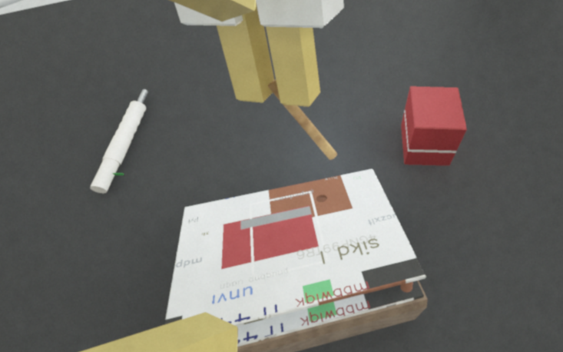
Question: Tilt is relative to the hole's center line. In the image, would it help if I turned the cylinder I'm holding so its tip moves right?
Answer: No
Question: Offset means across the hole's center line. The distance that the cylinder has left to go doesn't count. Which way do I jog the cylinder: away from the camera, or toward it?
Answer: away
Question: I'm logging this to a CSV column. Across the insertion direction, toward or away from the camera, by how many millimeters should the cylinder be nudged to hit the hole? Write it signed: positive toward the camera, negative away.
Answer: -6.0
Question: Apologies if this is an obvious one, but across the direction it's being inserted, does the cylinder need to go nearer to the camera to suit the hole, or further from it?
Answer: further
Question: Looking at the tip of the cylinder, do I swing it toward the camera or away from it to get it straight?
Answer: Away
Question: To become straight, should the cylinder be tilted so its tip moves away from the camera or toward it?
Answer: It should be tilted so its tip moves away from the camera.
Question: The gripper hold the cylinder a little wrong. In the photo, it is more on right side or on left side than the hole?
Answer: Right side
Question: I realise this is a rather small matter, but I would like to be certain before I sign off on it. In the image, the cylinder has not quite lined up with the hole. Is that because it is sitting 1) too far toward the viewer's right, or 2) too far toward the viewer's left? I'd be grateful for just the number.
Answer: 1
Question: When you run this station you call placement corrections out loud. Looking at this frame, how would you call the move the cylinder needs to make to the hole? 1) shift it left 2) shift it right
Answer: 1
